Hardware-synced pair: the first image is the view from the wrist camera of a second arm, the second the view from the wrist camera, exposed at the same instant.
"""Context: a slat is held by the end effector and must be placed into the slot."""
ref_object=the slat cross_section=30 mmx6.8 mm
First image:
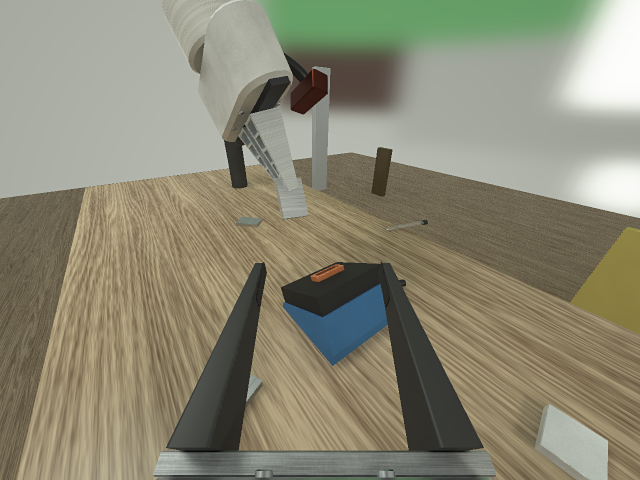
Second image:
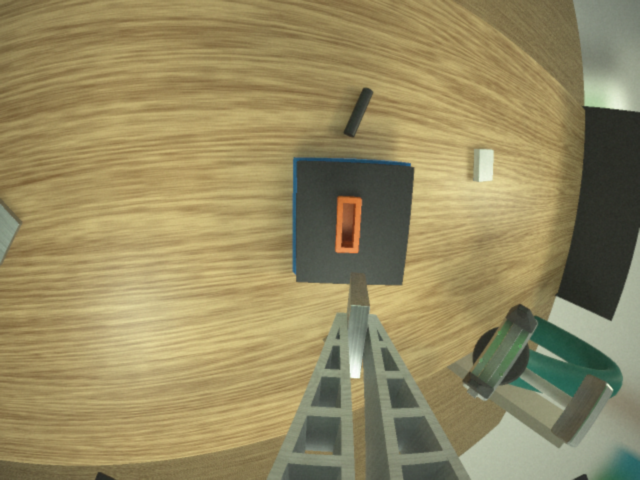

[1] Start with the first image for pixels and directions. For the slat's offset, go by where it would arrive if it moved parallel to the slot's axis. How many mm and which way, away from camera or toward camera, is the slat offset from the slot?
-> 11.3 mm toward the camera.
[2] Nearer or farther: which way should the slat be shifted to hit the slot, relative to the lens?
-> Farther
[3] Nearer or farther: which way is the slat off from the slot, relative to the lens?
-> Nearer
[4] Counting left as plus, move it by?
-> -17.9 mm
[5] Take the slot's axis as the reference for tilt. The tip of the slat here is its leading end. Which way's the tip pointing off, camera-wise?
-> Toward the camera.
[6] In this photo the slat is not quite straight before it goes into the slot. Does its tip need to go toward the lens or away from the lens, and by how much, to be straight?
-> Away from the lens, 7°
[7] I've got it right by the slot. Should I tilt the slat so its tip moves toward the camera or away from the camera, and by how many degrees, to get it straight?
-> Tip away from the camera, 7°
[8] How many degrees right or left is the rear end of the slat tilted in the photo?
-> 5° right.
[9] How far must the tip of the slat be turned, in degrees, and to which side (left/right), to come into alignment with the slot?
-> 5 degrees, right
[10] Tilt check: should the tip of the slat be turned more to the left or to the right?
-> right
